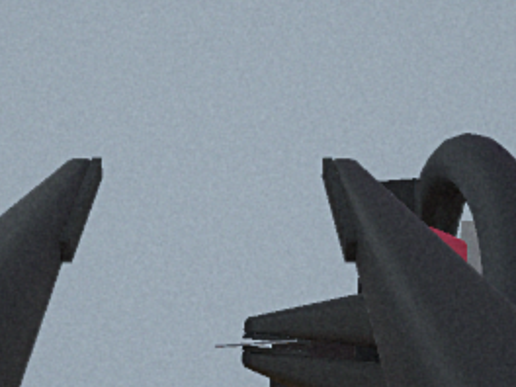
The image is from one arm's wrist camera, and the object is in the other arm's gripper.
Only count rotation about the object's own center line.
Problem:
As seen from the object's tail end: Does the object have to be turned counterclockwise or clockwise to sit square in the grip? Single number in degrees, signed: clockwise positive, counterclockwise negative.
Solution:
-8.6

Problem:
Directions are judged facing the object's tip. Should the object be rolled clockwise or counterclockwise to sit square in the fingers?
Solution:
clockwise

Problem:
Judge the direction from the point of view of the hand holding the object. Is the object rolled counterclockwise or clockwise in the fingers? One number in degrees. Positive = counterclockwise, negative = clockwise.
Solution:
-8.6
